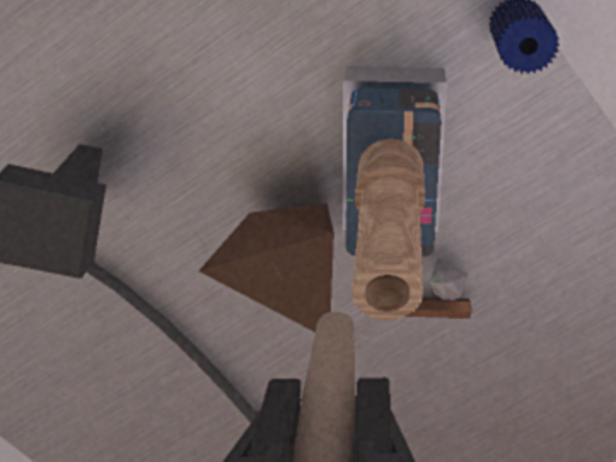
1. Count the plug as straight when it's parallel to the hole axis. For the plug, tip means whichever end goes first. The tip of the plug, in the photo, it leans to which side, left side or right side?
left
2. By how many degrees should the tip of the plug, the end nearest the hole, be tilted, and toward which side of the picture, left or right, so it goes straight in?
2° to the right
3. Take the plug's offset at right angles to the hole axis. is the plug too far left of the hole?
yes
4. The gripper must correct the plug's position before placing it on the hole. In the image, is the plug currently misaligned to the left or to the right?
To the left
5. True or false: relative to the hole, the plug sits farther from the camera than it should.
True
